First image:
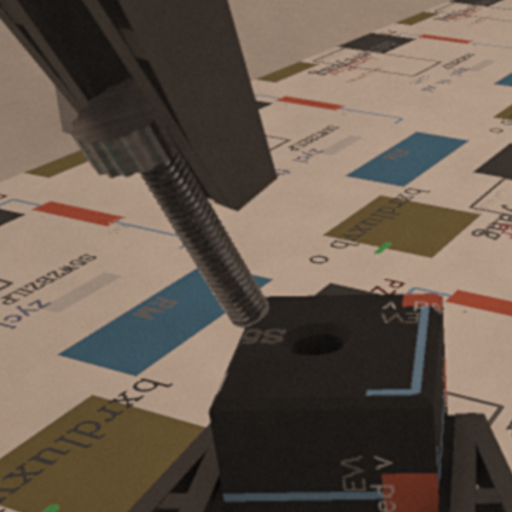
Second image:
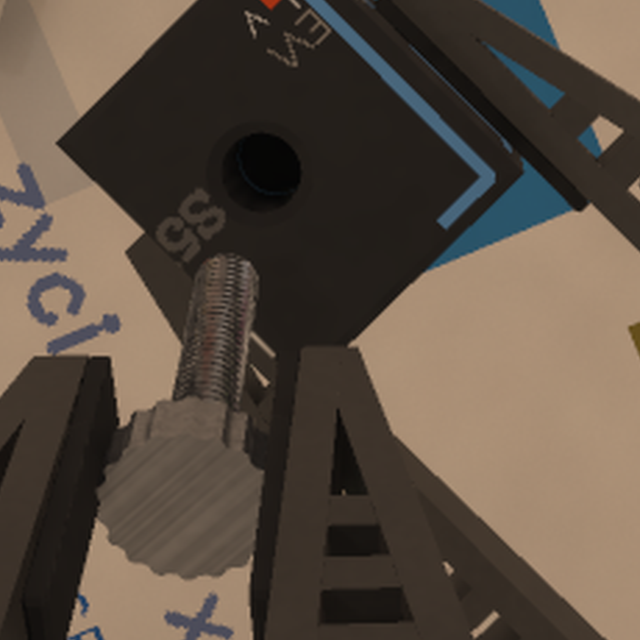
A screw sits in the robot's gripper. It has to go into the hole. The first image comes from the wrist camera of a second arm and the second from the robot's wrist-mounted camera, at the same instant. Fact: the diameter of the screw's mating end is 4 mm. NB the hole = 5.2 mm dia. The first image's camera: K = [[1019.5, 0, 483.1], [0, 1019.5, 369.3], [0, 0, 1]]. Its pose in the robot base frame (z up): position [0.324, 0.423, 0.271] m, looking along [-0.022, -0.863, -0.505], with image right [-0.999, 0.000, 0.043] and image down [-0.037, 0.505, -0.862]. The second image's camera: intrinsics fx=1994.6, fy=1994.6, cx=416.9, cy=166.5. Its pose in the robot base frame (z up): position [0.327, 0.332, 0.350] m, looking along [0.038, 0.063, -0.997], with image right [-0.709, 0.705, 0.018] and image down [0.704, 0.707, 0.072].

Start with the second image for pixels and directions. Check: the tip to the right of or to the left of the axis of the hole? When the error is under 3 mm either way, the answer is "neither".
neither

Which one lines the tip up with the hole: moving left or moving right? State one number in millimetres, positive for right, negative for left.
1.6

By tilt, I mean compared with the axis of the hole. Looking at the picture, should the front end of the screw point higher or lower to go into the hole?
lower

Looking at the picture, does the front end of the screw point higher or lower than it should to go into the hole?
higher

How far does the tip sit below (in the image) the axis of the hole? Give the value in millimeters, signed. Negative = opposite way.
6.1

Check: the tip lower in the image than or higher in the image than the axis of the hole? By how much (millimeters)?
Lower, 6.1 mm
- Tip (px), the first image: [250, 313]
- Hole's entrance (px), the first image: [317, 338]
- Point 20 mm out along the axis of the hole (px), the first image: [294, 142]
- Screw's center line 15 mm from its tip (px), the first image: [175, 189]
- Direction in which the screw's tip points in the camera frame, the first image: [0.26, 0.67, 0.70]
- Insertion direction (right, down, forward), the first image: [0.02, 0.87, 0.50]
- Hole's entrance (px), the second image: [259, 174]
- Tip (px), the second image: [227, 279]
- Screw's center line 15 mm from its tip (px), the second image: [203, 417]
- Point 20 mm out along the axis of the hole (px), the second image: [219, 216]
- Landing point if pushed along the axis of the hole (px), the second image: [236, 267]
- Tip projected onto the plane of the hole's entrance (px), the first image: [256, 355]

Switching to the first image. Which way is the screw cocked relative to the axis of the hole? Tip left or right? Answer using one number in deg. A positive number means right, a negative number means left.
17.3

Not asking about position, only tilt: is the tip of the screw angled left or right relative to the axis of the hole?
Right
